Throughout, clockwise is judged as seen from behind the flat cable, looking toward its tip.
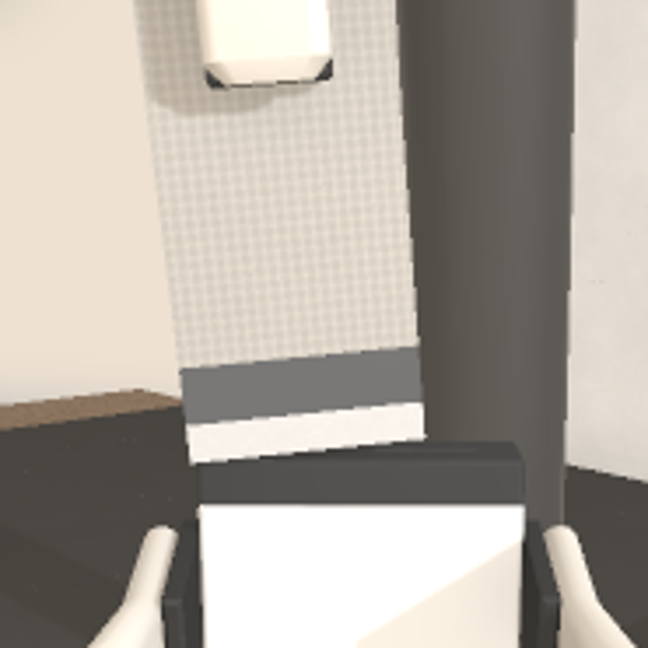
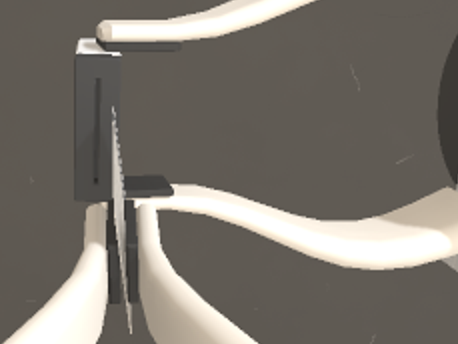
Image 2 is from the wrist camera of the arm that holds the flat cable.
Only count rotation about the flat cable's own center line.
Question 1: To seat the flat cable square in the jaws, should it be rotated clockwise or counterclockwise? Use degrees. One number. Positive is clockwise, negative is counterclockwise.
5
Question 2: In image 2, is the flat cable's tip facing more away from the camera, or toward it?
Away
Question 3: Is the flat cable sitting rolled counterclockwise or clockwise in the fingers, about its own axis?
Counterclockwise
